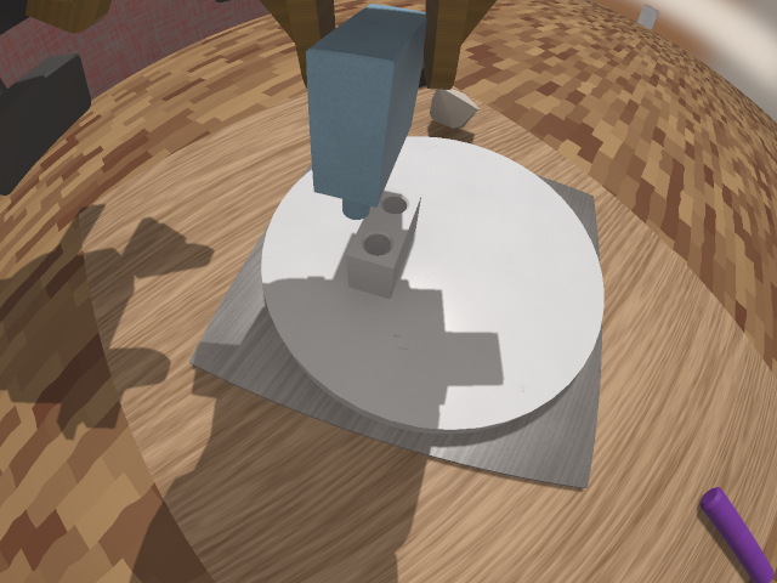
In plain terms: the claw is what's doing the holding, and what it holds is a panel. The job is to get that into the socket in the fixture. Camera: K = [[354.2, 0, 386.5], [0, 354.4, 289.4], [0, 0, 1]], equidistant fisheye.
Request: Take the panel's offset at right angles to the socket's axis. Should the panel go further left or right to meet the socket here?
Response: right
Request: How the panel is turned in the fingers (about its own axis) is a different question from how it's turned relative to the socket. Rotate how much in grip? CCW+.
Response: +15°
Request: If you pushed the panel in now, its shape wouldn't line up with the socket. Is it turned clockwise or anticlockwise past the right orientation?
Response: It's turned anticlockwise past it.
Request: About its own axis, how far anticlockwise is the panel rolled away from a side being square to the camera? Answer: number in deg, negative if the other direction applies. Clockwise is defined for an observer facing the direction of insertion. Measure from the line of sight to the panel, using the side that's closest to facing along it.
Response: -15
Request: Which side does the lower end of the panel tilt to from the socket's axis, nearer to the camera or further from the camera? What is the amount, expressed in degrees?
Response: 1 deg further
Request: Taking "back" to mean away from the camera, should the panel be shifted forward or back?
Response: forward
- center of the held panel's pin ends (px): (365, 190)
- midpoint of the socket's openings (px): (386, 222)
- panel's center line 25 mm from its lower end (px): (370, 121)
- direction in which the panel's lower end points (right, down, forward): [-0.10, 0.49, 0.87]
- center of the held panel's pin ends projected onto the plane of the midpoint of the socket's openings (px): (365, 209)
